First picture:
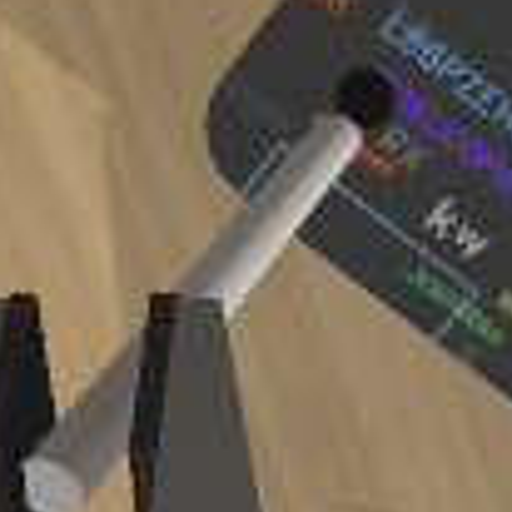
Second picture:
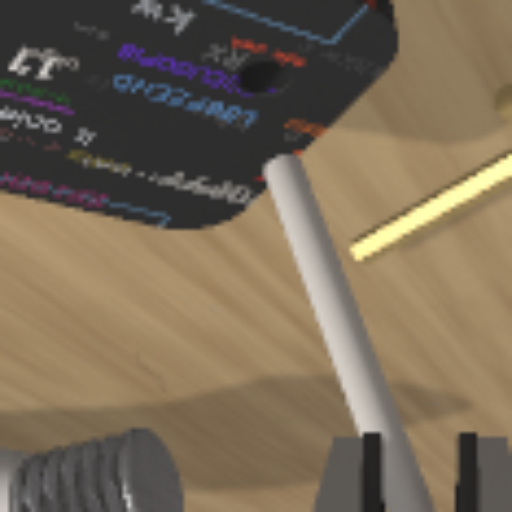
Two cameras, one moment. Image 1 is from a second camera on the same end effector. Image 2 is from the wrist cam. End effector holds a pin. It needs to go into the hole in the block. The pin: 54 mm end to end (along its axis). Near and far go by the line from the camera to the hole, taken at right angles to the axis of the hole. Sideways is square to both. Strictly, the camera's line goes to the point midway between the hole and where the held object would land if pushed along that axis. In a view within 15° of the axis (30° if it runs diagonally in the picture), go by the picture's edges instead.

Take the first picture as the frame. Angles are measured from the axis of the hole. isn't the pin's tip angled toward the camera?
yes

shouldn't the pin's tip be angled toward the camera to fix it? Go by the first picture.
no

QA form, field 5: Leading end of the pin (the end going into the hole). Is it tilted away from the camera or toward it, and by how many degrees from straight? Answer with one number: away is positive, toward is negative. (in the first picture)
-9.9°

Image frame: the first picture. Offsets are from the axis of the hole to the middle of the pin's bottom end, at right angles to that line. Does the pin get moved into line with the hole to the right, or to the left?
right

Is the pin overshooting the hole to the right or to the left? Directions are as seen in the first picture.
left

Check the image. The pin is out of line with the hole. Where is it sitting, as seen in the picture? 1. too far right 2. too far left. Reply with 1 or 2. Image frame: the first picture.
2

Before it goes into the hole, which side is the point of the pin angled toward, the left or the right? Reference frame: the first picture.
It's angled toward the right.
